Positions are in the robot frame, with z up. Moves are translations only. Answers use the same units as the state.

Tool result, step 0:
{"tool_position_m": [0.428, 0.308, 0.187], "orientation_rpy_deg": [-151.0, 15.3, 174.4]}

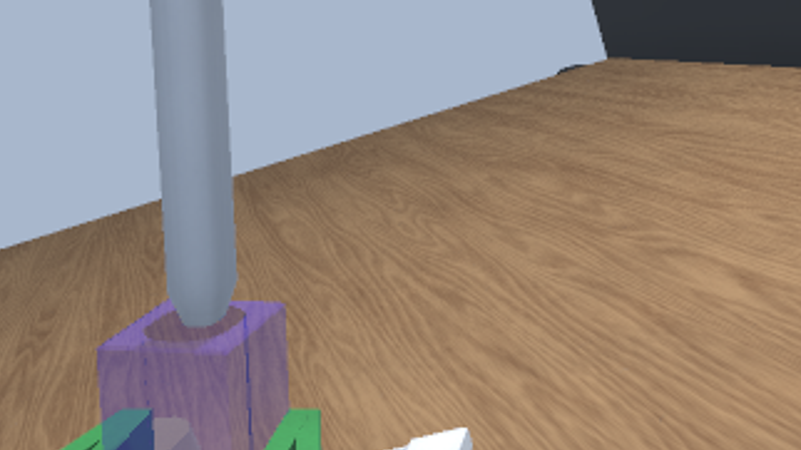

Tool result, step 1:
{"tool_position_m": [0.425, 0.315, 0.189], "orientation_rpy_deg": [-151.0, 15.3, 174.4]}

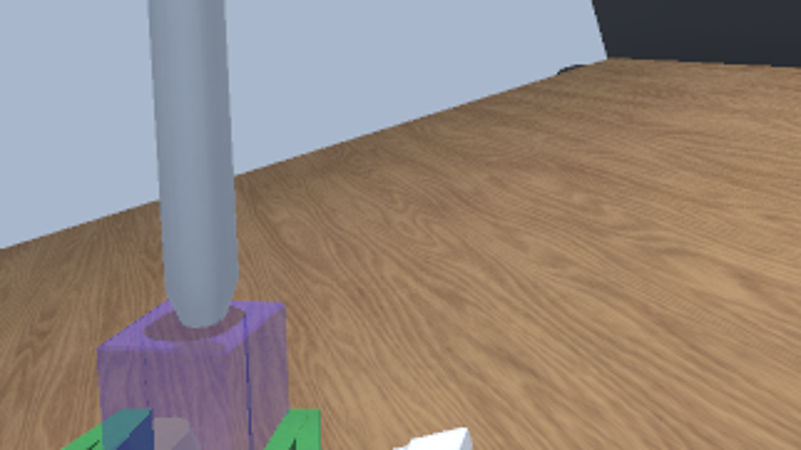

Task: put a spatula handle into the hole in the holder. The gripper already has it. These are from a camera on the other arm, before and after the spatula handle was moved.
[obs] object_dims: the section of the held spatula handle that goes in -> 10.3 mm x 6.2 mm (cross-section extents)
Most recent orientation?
[-151.0, 15.3, 174.4]
